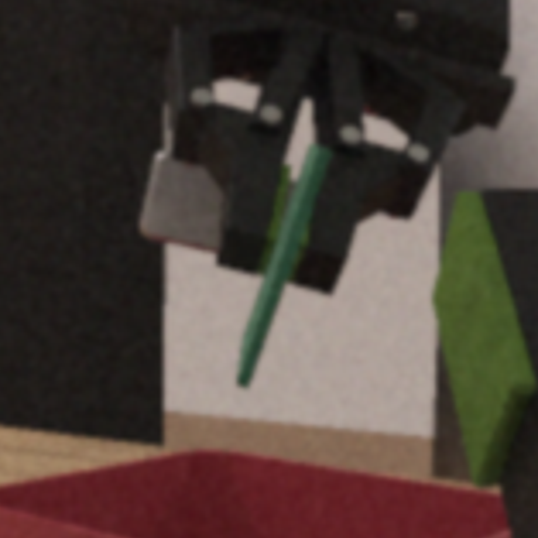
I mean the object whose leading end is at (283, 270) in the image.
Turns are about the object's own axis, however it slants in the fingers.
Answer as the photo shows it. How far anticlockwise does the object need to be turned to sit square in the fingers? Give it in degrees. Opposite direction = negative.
5

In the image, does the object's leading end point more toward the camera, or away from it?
Toward

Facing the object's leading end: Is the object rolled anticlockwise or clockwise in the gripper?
Clockwise

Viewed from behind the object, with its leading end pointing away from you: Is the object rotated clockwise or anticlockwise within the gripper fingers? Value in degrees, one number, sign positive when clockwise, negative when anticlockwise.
-5
